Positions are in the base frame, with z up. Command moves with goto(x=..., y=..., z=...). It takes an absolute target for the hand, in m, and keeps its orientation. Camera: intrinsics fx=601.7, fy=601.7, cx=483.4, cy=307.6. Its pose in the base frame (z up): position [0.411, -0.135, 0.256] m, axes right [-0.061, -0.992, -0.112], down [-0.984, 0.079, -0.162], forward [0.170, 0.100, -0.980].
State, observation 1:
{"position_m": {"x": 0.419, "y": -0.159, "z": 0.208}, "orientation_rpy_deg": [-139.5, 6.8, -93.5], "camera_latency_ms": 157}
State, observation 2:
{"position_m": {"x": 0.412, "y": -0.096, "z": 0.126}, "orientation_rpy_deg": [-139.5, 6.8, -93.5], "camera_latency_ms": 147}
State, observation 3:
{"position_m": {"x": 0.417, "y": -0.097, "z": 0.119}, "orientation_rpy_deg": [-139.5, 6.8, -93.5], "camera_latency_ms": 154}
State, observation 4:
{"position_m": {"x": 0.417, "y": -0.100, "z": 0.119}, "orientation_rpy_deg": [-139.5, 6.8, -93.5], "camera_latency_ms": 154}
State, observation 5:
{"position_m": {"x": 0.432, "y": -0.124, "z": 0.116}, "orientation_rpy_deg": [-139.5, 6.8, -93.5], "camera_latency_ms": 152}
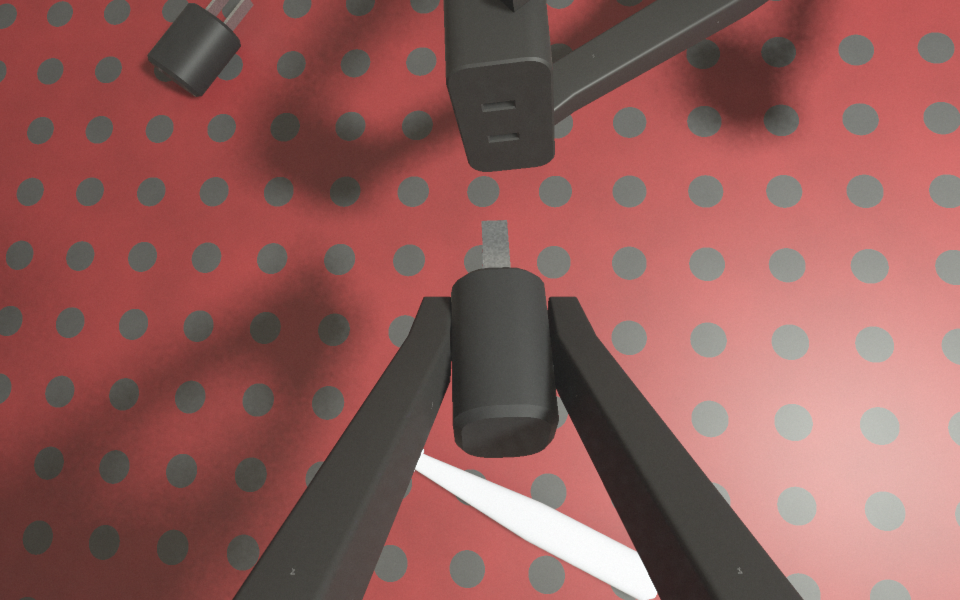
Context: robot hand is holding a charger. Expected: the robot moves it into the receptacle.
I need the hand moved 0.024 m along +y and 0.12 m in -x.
goto(x=0.312, y=-0.100, z=0.116)
